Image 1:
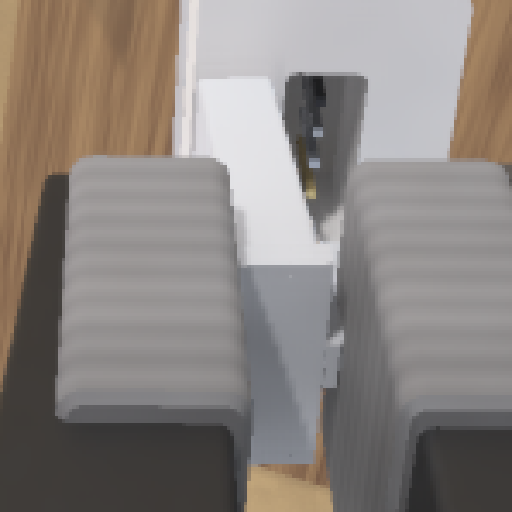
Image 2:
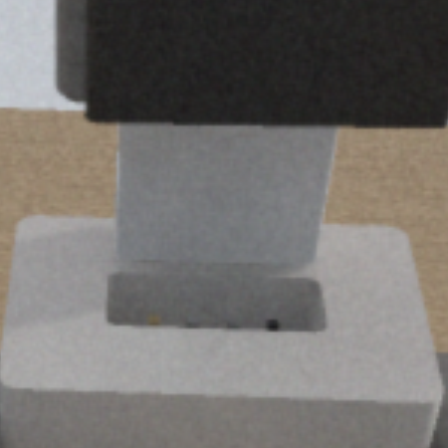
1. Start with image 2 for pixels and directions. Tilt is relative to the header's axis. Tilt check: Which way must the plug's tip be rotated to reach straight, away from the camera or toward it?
The tip must be rotated 3° toward the camera.

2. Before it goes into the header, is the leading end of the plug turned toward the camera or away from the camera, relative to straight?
away

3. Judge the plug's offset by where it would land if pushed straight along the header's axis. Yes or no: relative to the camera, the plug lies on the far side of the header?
Yes
